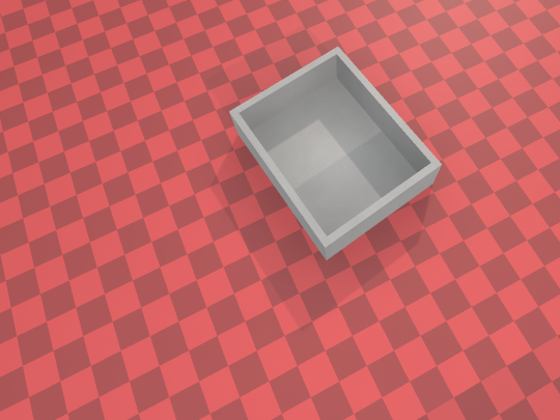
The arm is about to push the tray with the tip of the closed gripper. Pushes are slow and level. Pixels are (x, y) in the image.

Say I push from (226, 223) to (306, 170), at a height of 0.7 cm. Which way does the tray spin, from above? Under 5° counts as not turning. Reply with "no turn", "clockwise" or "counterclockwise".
no turn
